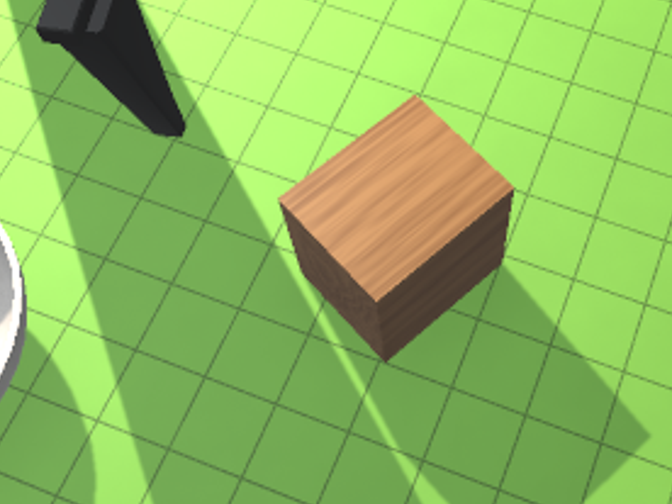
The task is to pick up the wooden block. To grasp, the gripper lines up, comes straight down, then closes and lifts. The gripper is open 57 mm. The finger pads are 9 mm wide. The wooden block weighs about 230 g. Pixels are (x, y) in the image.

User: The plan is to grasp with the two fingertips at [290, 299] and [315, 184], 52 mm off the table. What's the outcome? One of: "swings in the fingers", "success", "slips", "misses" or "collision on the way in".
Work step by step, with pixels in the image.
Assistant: Way in: clear.
The fingers overlap it by 28 mm from their tips.
They meet a corner or a slope.
That's too steep for friction to hold.
Answer: slips
